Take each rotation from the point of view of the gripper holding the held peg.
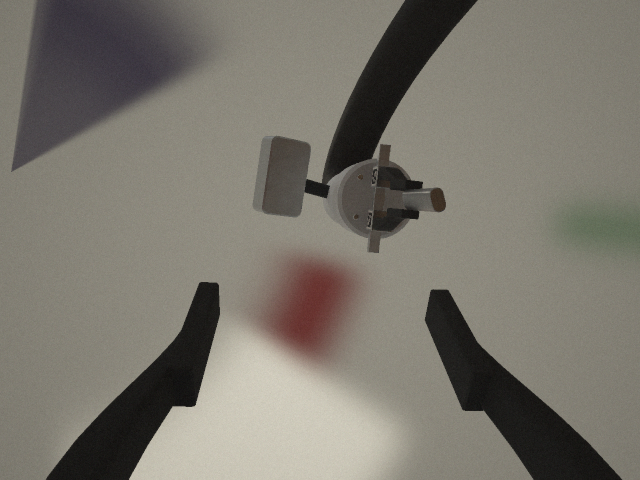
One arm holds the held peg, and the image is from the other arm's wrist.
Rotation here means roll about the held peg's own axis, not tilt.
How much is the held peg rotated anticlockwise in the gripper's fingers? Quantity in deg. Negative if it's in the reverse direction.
-21
